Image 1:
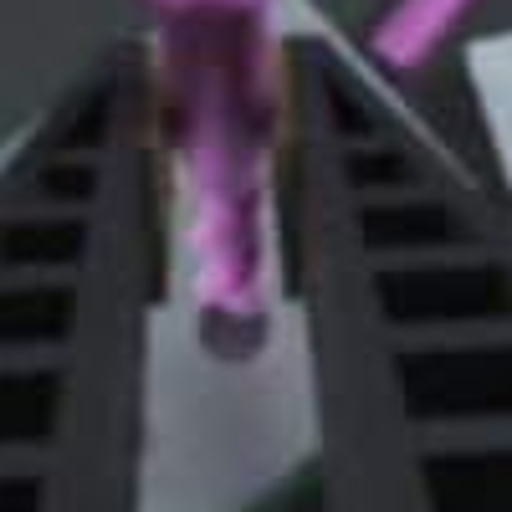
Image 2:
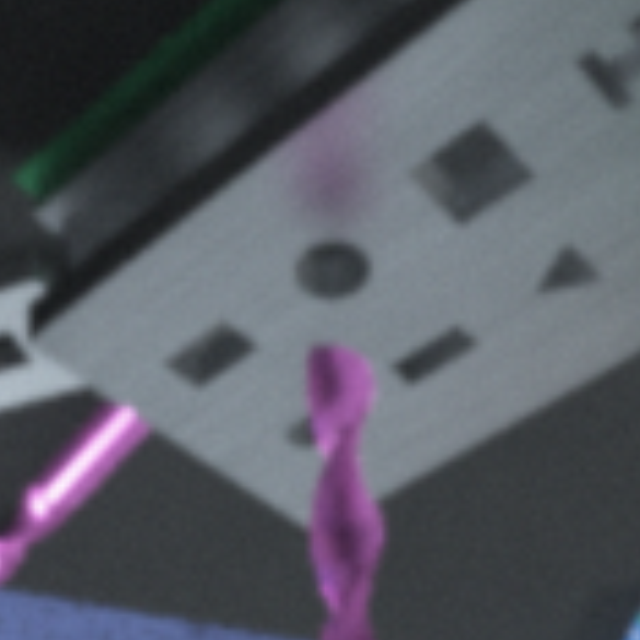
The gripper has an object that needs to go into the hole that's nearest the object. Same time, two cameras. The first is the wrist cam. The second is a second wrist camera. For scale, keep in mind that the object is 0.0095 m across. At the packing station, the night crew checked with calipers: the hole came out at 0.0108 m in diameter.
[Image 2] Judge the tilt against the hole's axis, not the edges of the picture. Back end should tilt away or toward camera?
toward
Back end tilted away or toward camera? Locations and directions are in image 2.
away
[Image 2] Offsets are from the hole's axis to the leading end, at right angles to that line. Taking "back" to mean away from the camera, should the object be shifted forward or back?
forward
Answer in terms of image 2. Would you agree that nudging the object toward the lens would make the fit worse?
No
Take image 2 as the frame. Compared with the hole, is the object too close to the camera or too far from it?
Too far
